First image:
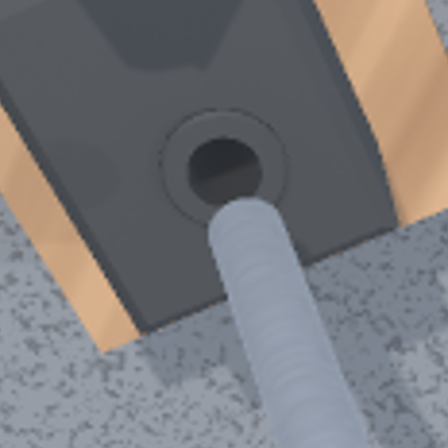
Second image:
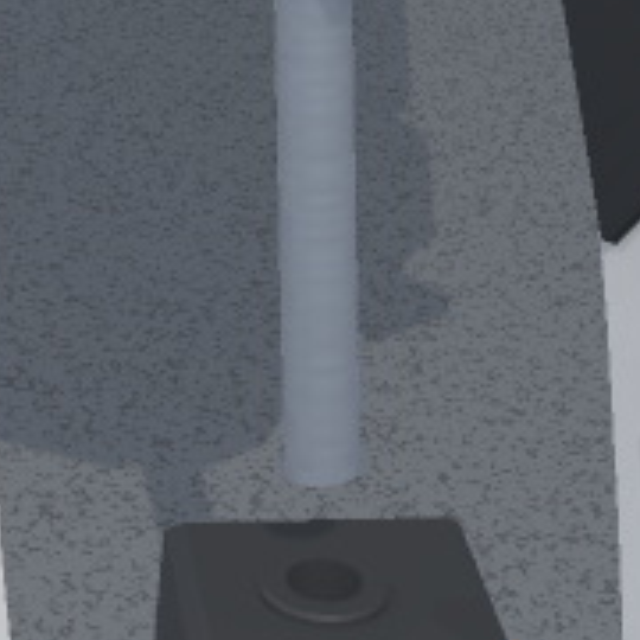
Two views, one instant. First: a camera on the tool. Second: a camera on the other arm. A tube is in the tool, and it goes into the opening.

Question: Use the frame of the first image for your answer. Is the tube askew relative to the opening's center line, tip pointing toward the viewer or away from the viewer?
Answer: Toward

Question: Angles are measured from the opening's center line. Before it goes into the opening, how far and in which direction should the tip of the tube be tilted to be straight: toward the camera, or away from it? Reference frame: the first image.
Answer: 5° away from the camera

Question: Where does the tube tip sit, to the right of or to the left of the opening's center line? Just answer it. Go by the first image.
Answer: Right

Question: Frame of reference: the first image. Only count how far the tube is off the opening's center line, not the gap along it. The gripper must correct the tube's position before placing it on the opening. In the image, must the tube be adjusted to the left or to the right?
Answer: To the left

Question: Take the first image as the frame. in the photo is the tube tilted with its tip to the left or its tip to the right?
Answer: left

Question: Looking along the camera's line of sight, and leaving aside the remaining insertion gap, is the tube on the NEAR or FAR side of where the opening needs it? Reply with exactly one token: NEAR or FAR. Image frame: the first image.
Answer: FAR

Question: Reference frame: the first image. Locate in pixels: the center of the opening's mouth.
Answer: [224, 173]

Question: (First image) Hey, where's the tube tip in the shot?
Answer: [246, 231]

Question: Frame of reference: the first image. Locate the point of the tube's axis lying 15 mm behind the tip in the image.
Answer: [279, 325]

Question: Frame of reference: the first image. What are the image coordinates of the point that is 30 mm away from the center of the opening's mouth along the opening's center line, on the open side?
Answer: [240, 336]

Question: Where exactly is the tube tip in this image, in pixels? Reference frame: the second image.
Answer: [322, 471]

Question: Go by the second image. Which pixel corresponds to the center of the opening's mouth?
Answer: [324, 580]

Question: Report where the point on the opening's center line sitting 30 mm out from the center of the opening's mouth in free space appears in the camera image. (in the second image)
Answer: [357, 274]

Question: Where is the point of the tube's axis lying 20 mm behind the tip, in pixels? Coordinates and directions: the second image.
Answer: [318, 256]

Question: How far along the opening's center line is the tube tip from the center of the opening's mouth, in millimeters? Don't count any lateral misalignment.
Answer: 10 mm

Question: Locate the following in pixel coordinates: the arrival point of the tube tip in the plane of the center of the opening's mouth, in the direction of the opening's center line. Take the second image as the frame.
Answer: [311, 571]

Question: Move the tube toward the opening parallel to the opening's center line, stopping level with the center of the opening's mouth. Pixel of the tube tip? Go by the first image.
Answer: [240, 182]
